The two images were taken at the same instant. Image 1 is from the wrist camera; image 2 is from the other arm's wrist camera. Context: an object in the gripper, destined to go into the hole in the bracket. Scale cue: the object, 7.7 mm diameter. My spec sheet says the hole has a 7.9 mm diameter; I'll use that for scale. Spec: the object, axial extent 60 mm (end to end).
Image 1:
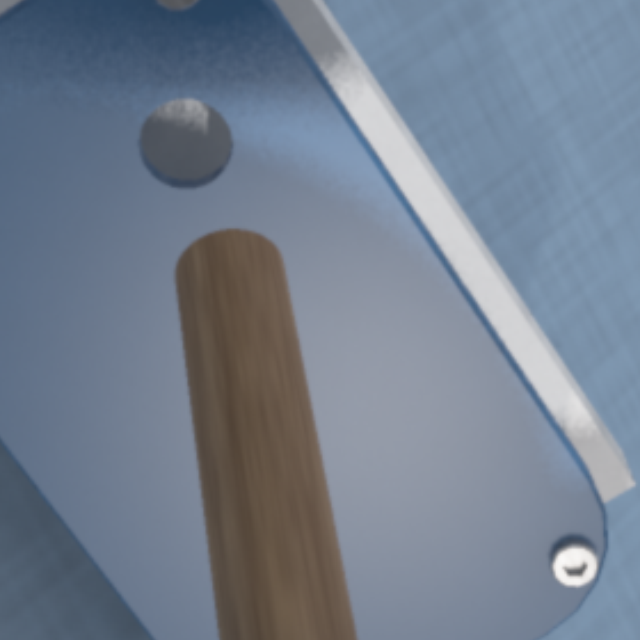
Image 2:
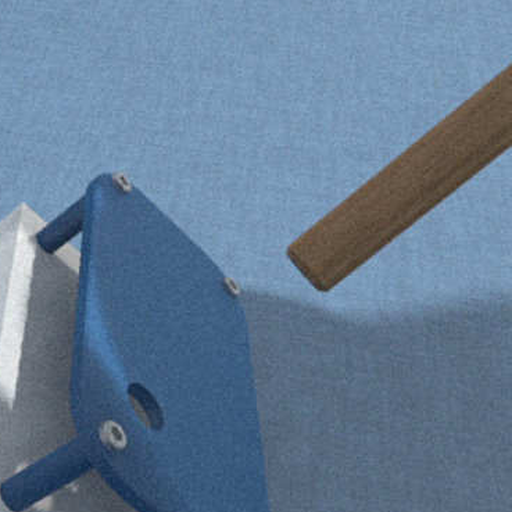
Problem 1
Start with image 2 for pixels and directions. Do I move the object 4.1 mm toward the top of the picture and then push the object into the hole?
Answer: Not yet. That move goes the wrong way. Tilt the object's back end 7° toward the bottom of the picture and 19° to the near side, pivoting on its tip. Move the object 4.1 mm toward the bottom of the picture. Then push it straight in.
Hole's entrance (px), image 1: [185, 144]
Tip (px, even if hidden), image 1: [228, 265]
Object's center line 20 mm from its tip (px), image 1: [261, 471]
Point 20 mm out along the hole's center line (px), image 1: [175, 222]
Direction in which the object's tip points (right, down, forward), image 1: [-0.13, -0.58, 0.80]
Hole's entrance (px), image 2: [145, 406]
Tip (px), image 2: [302, 272]
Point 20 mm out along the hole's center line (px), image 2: [262, 335]
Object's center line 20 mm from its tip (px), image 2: [436, 165]
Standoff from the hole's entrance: 28.8 mm
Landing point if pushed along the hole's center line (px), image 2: [130, 382]
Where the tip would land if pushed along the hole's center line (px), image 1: [234, 146]
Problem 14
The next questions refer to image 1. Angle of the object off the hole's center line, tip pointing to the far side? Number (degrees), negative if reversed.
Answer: -18
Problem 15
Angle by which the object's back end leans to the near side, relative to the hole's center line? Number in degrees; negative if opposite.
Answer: -18
